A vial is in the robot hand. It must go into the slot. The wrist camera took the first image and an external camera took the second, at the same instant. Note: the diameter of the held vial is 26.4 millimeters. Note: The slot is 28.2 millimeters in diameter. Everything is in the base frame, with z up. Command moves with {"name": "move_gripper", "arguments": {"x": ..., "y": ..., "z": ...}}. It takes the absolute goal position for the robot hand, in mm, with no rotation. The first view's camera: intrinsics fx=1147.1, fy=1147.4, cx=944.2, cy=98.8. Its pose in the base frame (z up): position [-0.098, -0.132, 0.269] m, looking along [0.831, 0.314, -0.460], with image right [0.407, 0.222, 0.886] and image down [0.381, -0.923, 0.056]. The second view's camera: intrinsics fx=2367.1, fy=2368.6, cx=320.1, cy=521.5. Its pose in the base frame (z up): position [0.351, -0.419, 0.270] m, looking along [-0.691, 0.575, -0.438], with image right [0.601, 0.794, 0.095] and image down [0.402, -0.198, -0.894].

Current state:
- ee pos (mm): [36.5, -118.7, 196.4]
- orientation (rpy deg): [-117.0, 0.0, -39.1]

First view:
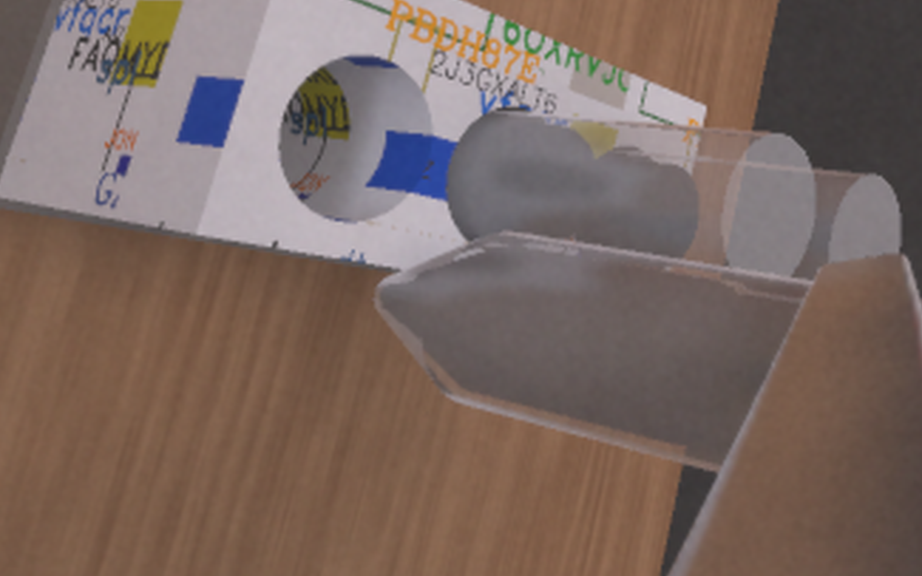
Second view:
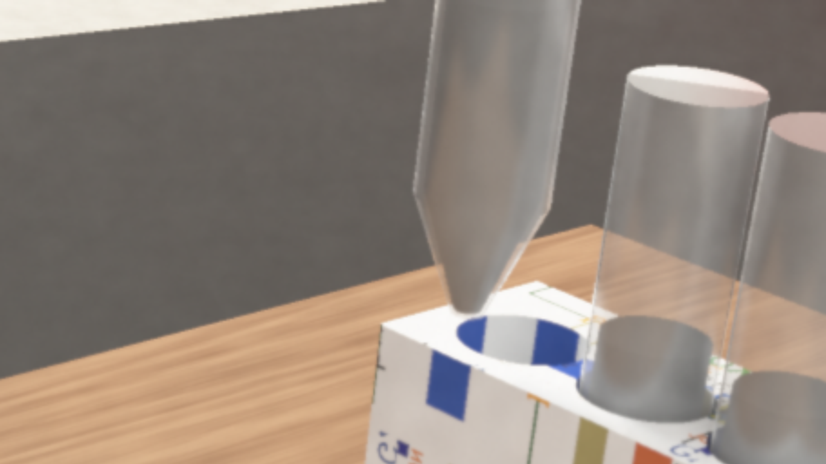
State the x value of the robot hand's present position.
36.5 mm
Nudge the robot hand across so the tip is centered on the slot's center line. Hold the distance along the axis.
{"name": "move_gripper", "arguments": {"x": 29.2, "y": -95.2, "z": 196.4}}
